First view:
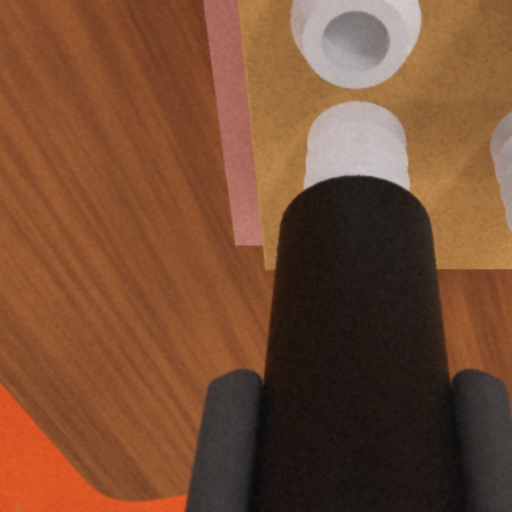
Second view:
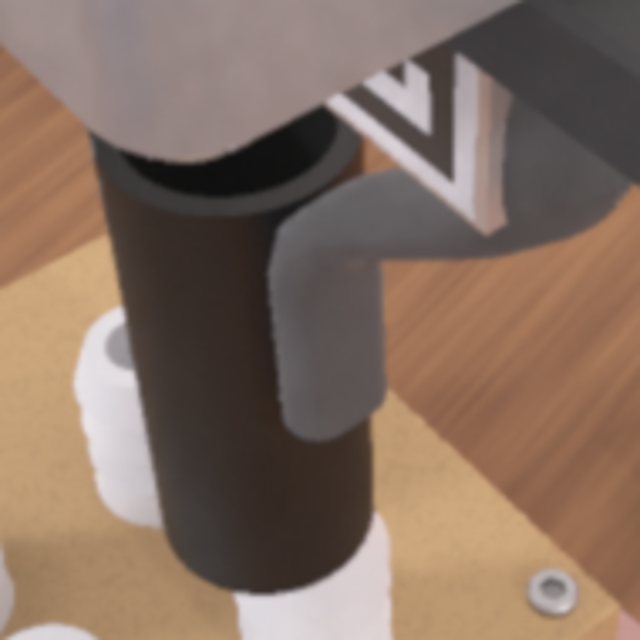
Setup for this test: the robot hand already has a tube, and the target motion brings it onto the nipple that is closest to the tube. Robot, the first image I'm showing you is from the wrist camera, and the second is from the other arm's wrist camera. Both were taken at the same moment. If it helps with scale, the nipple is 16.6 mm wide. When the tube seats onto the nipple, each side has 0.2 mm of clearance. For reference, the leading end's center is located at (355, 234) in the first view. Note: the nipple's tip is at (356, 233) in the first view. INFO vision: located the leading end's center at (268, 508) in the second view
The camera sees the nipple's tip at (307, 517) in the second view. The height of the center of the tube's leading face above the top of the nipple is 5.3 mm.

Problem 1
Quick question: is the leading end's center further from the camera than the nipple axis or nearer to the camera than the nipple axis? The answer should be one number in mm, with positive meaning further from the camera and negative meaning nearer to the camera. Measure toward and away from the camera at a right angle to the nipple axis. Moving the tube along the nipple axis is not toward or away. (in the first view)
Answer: -4.5
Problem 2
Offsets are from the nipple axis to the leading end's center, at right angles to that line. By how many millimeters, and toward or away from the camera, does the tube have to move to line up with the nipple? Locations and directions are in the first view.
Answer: 4.5 mm away from the camera.
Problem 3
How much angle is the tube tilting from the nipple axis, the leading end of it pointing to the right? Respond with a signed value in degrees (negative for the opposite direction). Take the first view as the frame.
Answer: 0
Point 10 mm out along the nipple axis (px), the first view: (356, 281)
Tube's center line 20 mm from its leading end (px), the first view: (356, 347)
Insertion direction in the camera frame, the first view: [0.00, -0.61, 0.79]
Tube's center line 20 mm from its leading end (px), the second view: (254, 371)
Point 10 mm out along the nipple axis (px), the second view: (301, 455)
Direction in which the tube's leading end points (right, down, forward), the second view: [0.03, 0.68, 0.73]
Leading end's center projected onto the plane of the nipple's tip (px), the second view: (272, 540)
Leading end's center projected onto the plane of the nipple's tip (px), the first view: (355, 209)
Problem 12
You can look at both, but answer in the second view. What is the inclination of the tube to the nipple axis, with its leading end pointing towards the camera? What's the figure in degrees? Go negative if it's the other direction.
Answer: 0
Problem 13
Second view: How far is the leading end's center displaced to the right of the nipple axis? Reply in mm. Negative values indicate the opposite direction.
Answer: -3.7
